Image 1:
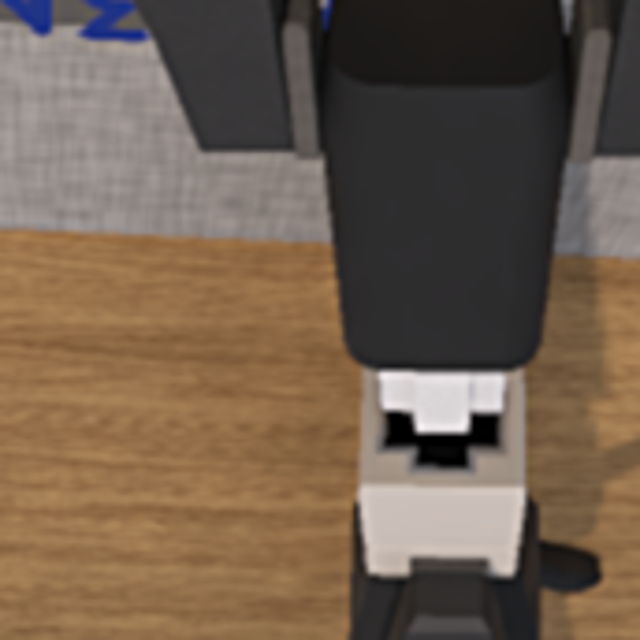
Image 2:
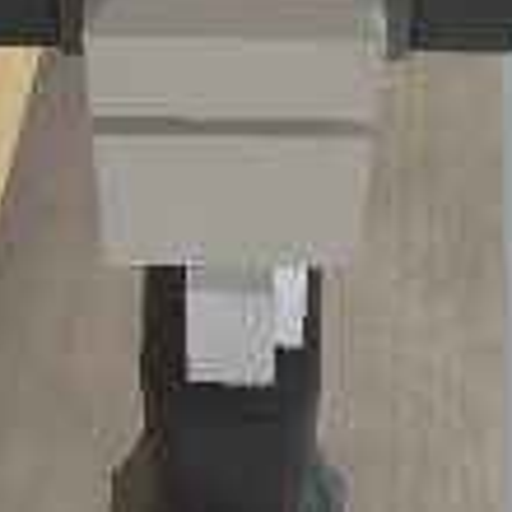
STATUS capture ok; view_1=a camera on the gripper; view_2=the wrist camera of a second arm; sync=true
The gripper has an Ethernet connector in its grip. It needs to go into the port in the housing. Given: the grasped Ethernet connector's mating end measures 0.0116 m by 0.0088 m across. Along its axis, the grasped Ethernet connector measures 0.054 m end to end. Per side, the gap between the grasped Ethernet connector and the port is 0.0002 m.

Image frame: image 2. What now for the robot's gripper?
It's lined up and straight, so guide it straight in.
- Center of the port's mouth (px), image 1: (442, 417)
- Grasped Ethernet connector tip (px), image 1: (442, 381)
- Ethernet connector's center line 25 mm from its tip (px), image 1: (443, 246)
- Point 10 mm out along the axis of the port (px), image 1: (443, 373)
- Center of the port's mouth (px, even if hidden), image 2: (232, 160)
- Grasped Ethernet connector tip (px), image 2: (232, 221)
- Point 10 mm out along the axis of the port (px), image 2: (231, 234)
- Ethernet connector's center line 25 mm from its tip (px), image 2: (231, 373)
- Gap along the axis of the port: 8.3 mm
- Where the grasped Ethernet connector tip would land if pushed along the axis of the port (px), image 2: (233, 159)
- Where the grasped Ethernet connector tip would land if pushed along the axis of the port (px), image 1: (441, 418)
